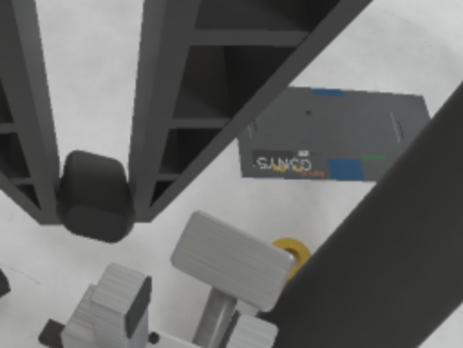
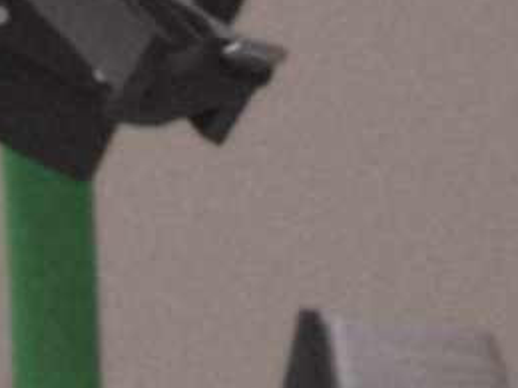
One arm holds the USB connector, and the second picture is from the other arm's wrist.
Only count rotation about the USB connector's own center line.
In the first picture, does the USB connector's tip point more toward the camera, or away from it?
away

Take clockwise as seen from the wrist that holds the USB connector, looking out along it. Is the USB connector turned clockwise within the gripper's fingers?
yes

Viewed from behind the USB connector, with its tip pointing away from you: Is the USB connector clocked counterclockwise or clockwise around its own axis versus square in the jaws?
clockwise

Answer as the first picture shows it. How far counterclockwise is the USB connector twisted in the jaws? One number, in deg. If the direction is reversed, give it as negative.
-16
